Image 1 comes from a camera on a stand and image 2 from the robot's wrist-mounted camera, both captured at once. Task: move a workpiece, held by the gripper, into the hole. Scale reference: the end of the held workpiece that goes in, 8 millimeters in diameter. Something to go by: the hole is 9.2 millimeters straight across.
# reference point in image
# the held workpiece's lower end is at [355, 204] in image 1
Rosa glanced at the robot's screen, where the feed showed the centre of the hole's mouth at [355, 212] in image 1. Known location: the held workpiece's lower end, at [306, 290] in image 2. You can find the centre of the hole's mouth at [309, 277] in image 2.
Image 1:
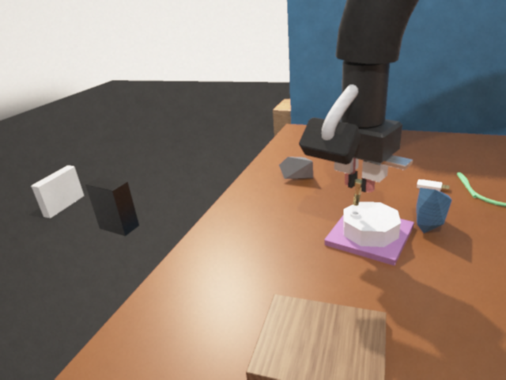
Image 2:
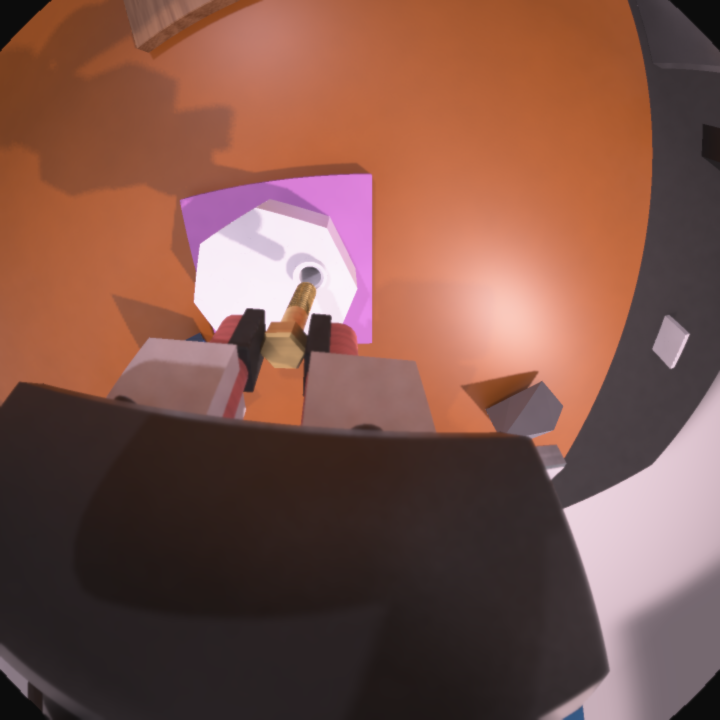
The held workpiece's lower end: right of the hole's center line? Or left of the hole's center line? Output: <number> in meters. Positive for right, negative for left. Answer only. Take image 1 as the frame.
0.0000
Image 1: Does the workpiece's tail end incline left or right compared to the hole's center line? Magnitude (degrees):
Right, 5.4°
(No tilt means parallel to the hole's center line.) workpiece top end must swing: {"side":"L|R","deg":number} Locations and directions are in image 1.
{"side":"L","deg":5.4}
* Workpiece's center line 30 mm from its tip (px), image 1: [359, 185]
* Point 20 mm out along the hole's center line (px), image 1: [356, 199]
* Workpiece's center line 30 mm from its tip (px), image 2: [286, 339]
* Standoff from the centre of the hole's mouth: 0.0125 m
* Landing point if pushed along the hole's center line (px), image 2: [309, 277]
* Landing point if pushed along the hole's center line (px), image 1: [355, 212]
